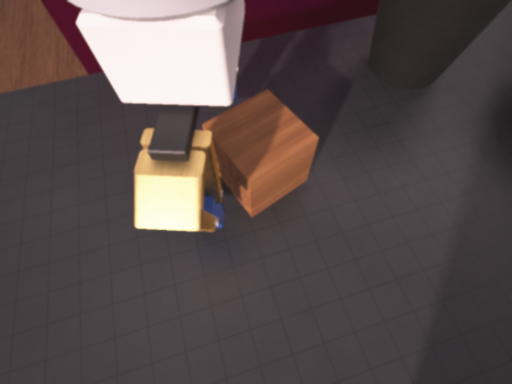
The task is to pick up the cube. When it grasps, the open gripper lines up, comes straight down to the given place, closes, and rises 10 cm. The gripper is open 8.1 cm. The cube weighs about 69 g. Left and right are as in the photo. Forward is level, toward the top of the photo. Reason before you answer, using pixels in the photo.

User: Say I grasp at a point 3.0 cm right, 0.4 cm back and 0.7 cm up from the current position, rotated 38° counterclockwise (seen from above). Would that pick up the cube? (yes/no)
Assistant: Open fingertips: [226, 117] and [296, 201]
Their height above the table: 2.3 cm
Way in: clear.
The fingers overlap it by 2.6 cm from their tips.
Width at the pads: 4.8 cm
Once gripped, the pads press on it head-on.
Weight: about 69 g
Center of mass: [259, 155], 0.1 cm horizontally from the middle of where it's gripped
The pads can hold that.
Answer: yes
